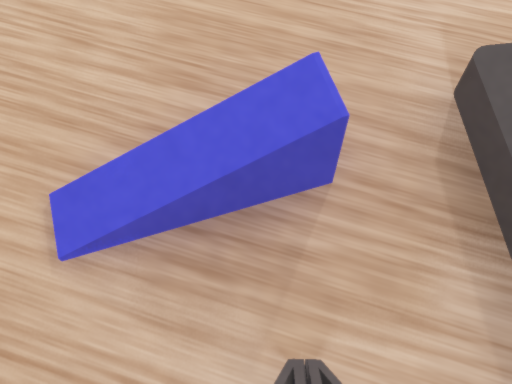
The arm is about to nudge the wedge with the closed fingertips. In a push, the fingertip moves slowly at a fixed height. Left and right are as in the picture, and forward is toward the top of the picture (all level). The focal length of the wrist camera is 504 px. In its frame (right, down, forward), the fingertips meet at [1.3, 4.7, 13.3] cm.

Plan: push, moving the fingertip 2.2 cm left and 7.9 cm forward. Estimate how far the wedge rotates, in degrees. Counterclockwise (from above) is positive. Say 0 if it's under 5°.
25

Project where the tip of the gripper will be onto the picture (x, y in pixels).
[229, 124]
